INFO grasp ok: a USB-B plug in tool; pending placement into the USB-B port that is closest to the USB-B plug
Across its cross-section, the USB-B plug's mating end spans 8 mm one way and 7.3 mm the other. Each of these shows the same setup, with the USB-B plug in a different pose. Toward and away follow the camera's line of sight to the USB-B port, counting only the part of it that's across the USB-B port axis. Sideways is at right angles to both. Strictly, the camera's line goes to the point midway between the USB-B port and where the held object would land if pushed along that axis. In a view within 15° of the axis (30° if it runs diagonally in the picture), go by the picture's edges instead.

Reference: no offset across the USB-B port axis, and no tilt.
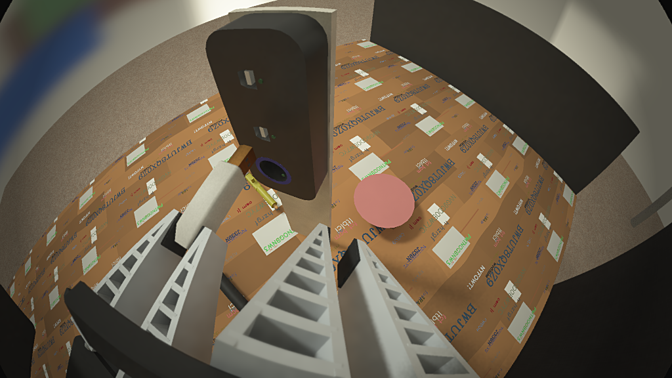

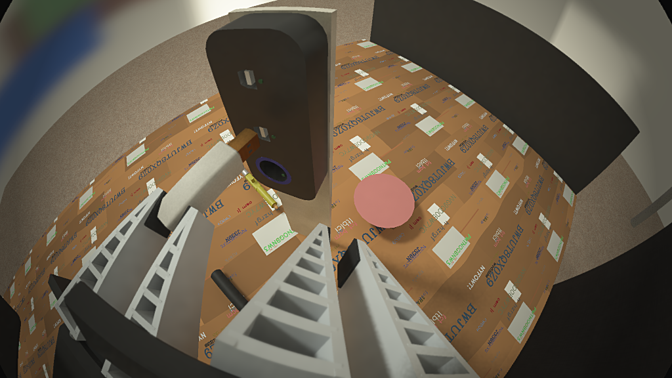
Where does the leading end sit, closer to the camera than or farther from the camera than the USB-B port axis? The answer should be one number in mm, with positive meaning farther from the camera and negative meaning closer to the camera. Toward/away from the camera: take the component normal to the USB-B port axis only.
-9.4
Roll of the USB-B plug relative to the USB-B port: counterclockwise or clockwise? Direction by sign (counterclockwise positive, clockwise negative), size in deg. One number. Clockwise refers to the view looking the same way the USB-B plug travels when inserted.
-5.9
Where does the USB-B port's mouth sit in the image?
[261, 133]
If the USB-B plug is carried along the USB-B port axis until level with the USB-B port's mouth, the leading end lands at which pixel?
[264, 121]
